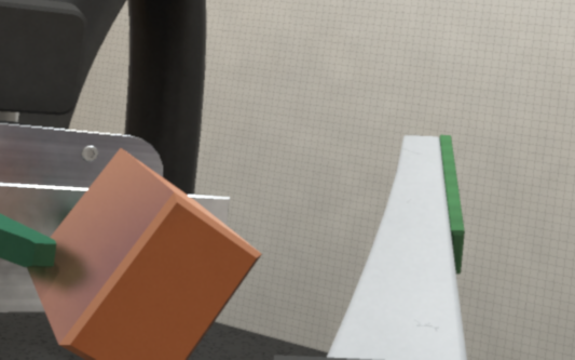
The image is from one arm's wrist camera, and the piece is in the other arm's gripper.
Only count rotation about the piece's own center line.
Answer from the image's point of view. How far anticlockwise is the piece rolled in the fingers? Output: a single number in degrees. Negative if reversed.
-29
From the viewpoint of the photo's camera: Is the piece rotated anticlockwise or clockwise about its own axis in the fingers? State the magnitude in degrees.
Clockwise, 29°
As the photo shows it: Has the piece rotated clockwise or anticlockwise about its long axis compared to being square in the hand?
Clockwise
